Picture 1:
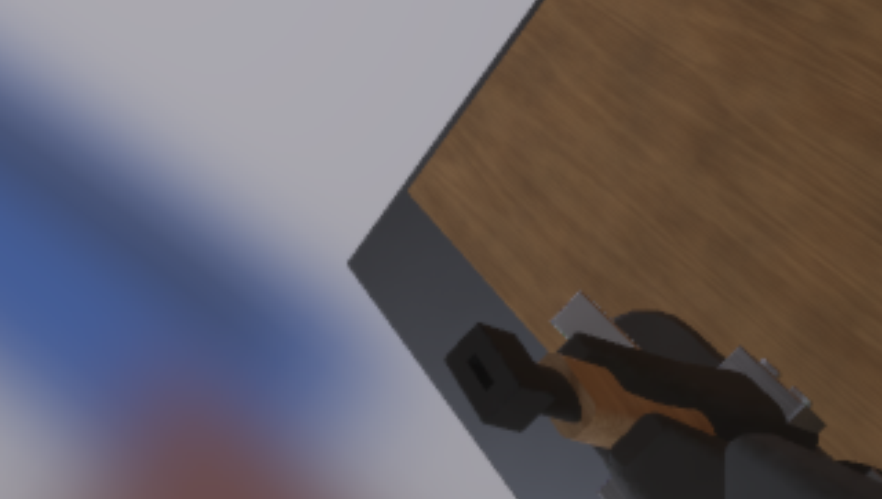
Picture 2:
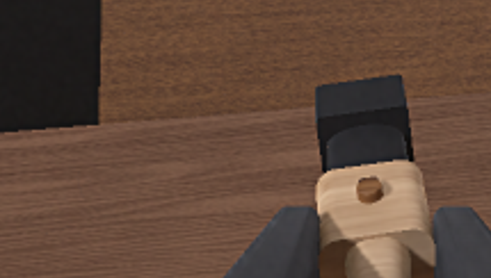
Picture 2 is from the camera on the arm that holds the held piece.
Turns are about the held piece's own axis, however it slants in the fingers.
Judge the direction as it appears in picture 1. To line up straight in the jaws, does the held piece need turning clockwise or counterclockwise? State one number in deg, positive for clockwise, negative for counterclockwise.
-7
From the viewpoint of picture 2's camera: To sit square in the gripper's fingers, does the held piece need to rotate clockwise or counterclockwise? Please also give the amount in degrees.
7° clockwise
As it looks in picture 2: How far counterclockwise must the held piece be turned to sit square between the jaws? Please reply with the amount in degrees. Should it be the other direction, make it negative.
-7
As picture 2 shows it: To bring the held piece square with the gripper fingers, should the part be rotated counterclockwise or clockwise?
clockwise
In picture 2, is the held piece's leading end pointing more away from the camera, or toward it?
away
